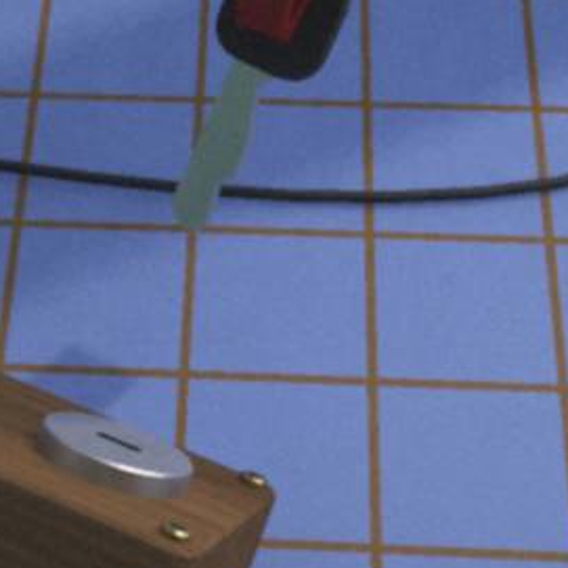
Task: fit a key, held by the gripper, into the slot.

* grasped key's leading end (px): x=187, y=227
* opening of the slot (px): x=119, y=442
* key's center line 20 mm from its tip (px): x=232, y=124
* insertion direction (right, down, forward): [-0.31, 0.91, 0.28]
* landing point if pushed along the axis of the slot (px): x=116, y=441
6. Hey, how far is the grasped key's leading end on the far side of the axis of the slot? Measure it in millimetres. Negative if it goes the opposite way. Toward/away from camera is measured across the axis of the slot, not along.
0.2
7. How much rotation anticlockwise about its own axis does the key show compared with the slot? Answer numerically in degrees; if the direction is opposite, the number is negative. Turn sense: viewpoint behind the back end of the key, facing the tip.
-5
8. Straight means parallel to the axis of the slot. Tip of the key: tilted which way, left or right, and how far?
5° to the left
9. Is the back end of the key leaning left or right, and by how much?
Right, 5°
